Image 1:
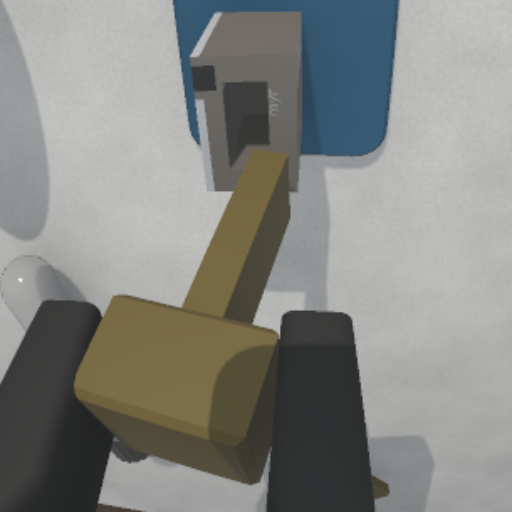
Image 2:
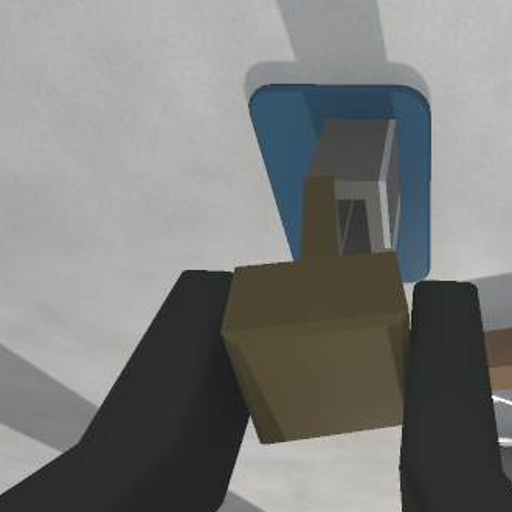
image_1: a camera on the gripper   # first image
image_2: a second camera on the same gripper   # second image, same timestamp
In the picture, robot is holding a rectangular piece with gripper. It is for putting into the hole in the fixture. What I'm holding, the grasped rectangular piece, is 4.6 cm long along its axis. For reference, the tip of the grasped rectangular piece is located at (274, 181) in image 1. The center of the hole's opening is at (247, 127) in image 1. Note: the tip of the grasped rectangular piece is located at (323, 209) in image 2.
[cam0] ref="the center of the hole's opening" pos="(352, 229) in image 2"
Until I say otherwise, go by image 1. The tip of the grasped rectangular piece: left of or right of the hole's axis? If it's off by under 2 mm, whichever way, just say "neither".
Right
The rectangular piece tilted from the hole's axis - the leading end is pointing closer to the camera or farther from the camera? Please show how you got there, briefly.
If it were straight, the rectangular piece would be seen about 35° from end-on
It's seen about 48° from end-on
Its tail end leans 48 - 35 = 13° farther from the camera, so its leading end points closer to the camera
Final answer: Closer
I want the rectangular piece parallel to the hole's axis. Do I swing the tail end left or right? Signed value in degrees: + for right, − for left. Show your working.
Leading end at (274, 181)
30 mm back along its center line: (212, 338)
If it were straight, that would be at (257, 320)
The difference has a component of 42.2 px left
At about 7.69 px/mm, that's 42.2 / 7.69 = 5.5 mm
Its tail end leans asin(5.5 / 30) = 11° that way, so its leading end points right
Final answer: 11
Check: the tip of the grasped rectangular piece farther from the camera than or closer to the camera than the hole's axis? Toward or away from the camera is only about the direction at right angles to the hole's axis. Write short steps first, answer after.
Image 1: leading end at (274, 181), hole at (247, 127)
Image 2: leading end at (323, 209), hole at (352, 229)
Let g be the gap along the axis, d the offset away from image 1's camera, and s the offset to the right in image 1
s ≈ 5.8 mm
In image 1 it looks 7.7 mm out along the axis: 0.5 g + 0.86 d - 0.06 s = 7.7
In image 2 it looks -2.6 mm out along the axis: 0.69 g - 0.72 d + 0.06 s = -2.6
Solving: g = 3.4 mm, d = 7.4 mm
Final answer: Farther
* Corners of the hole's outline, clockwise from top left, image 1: (221, 82), (267, 81), (271, 170), (229, 169)
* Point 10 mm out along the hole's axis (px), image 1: (239, 160)
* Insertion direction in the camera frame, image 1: [0.06, -0.76, 0.65]
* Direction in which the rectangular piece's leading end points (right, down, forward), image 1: [0.27, -0.84, 0.47]
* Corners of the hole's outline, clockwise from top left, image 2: (330, 198), (365, 199), (372, 257), (341, 256)
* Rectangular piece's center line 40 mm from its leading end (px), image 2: (327, 354)
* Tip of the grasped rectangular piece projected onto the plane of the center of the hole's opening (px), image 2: (326, 198)
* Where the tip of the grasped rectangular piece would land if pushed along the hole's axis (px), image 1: (275, 170)
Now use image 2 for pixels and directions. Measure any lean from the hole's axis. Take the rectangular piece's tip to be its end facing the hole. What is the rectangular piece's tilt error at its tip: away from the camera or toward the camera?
The tip is off by 14° away from the camera.
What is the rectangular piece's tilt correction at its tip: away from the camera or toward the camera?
The tip needs 14° toward the camera.
